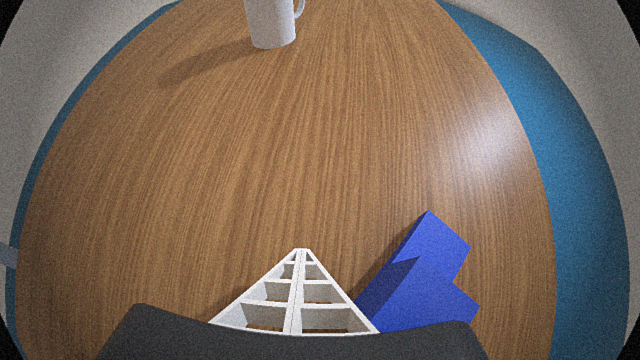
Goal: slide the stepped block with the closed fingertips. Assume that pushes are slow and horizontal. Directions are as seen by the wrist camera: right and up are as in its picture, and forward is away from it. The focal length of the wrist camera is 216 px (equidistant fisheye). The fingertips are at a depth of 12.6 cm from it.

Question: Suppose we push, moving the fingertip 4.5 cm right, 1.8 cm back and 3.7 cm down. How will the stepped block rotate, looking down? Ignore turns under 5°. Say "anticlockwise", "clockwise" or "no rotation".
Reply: anticlockwise

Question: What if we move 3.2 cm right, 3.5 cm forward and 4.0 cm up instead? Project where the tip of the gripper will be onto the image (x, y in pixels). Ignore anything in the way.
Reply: [347, 186]

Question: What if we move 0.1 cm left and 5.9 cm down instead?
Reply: [302, 327]
